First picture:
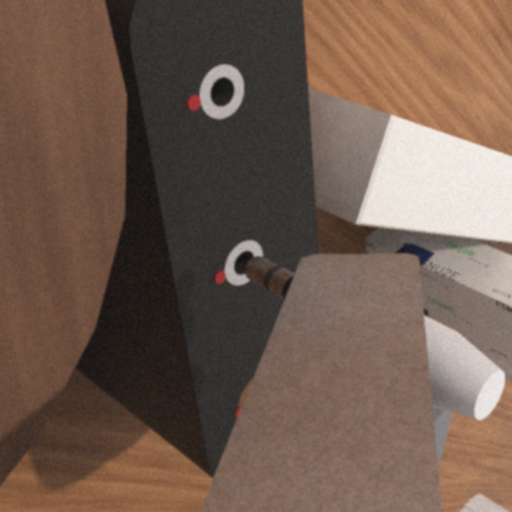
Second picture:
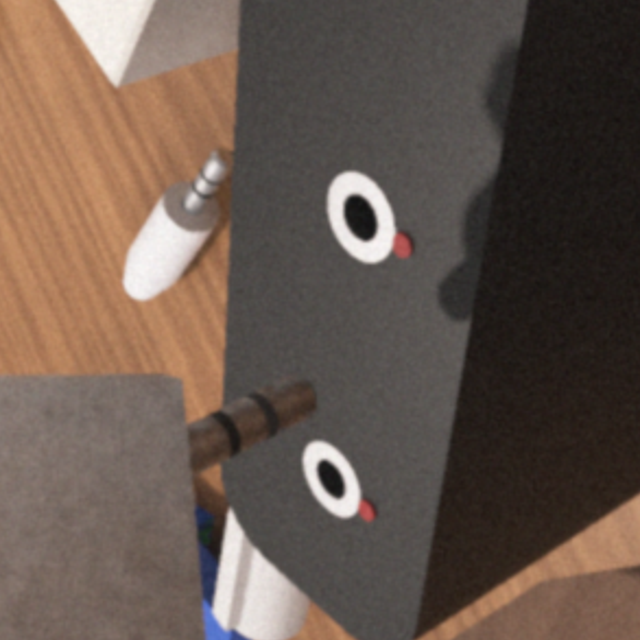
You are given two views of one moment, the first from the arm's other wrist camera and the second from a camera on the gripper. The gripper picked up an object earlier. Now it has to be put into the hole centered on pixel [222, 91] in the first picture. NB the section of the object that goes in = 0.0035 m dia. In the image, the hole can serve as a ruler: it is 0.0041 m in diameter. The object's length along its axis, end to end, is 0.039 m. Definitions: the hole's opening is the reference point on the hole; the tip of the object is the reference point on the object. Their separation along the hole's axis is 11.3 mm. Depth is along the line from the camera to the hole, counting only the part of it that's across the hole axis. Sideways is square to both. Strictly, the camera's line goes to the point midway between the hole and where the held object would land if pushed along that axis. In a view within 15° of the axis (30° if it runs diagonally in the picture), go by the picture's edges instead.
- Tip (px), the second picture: (306, 393)
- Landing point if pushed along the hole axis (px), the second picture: (412, 340)
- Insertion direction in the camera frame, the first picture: [-0.78, -0.34, 0.53]
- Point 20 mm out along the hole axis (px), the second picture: (155, 575)
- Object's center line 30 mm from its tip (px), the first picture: (427, 361)
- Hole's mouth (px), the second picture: (331, 479)
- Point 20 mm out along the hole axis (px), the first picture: (328, 131)

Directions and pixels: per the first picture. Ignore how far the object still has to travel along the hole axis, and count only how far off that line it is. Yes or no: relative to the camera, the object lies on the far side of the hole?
Yes
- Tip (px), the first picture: (252, 266)

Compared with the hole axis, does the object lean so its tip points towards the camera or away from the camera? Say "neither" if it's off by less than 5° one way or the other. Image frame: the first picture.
neither
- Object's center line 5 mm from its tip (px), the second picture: (254, 418)
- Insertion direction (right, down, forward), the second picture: [0.80, -0.35, 0.49]
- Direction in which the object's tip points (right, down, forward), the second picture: [0.80, -0.35, 0.49]

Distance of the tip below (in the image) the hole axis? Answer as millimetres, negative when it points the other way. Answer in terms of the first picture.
+19.8
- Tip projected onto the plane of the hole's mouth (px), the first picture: (200, 238)
